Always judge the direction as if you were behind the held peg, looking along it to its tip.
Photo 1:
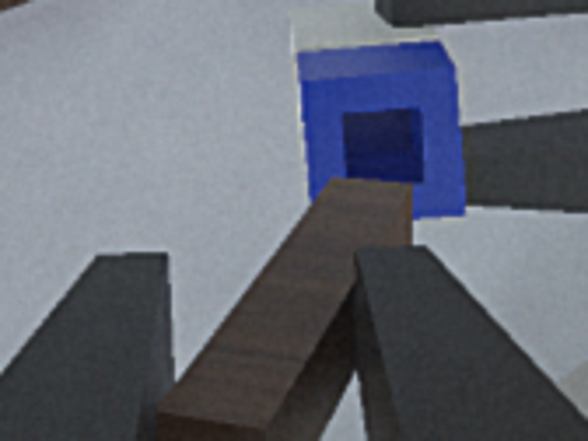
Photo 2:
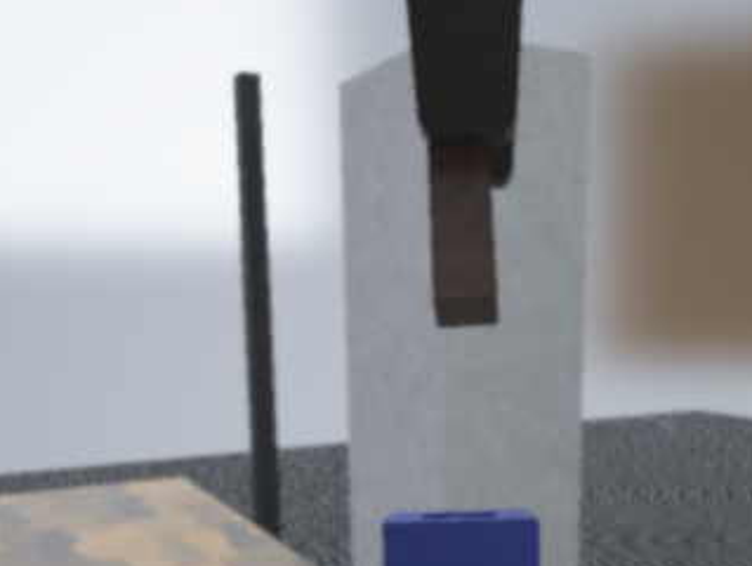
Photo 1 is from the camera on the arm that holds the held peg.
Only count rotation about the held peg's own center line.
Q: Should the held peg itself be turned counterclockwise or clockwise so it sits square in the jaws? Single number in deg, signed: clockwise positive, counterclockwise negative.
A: 0
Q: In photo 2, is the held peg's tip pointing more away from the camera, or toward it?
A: toward
